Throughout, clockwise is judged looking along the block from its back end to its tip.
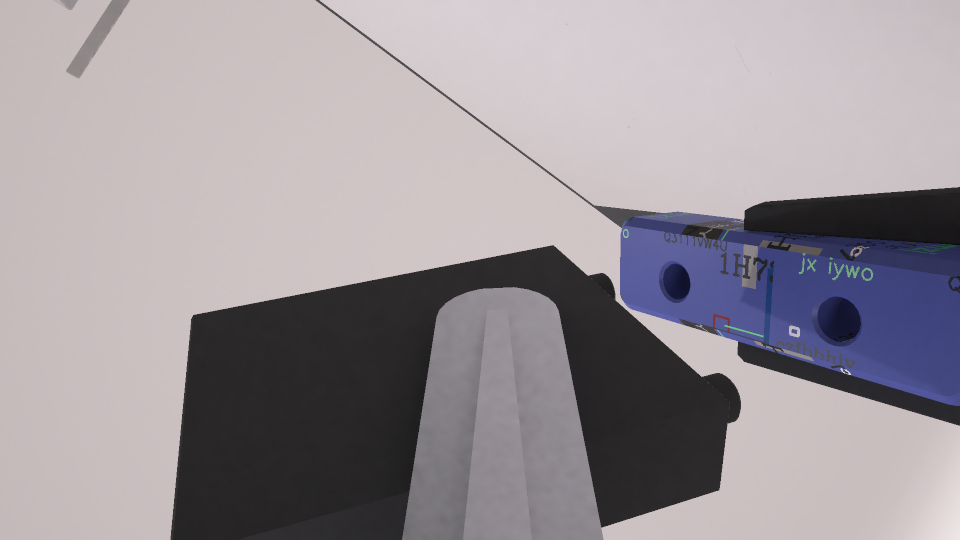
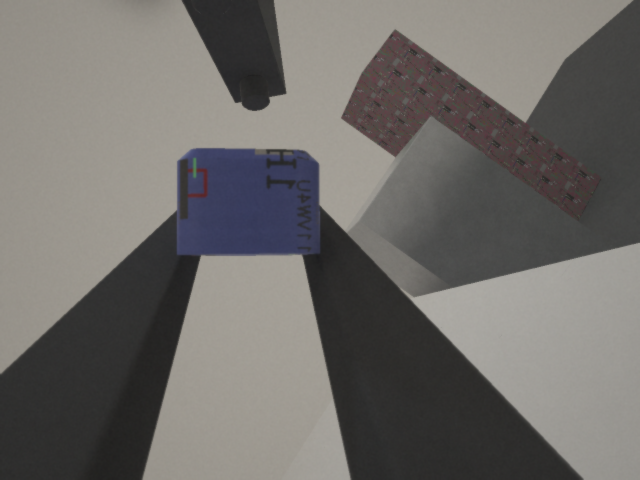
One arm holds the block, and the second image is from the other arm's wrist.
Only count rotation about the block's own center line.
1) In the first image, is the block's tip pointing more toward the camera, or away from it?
Away
